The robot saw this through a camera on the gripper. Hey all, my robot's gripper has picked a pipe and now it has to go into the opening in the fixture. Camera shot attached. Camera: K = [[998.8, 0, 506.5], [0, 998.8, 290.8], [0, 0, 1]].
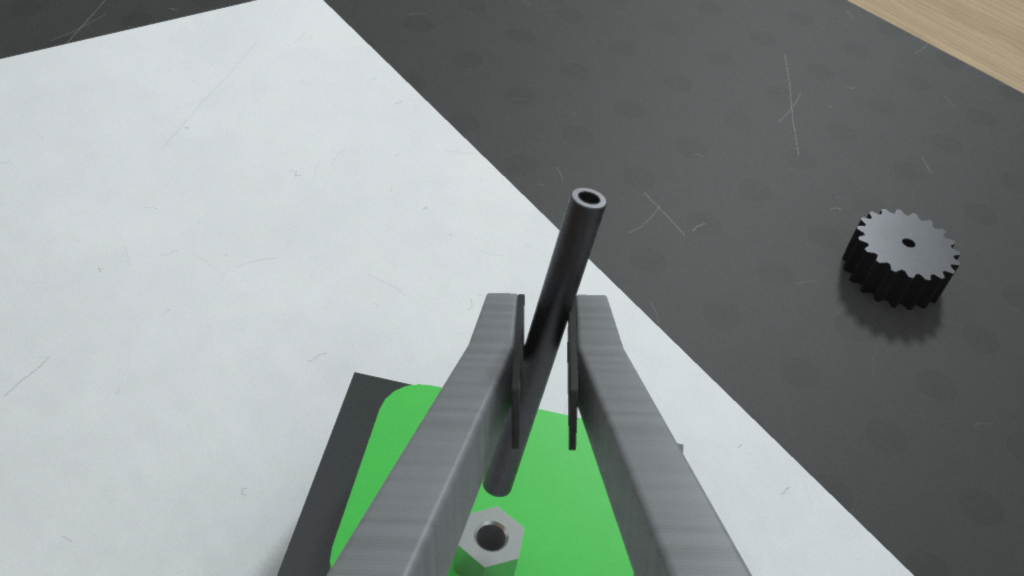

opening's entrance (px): (491, 536)
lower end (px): (497, 485)
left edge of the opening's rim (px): (476, 532)
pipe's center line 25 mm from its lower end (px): (524, 400)
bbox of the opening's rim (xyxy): [476, 523, 506, 549]
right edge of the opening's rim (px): (505, 539)
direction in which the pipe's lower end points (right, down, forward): [-0.22, 0.77, 0.60]
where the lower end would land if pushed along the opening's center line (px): (487, 534)

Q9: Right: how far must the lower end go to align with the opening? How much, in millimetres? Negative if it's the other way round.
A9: 1

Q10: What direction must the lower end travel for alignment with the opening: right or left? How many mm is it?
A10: 1 mm right

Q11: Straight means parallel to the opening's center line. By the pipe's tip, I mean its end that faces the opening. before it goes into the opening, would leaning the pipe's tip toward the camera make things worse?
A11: yes

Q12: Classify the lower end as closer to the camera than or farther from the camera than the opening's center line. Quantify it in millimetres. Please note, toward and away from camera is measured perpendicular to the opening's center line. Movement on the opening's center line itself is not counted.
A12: 0 mm

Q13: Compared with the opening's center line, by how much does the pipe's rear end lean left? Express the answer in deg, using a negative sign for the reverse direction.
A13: -4.0

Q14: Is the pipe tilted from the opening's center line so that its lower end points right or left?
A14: left
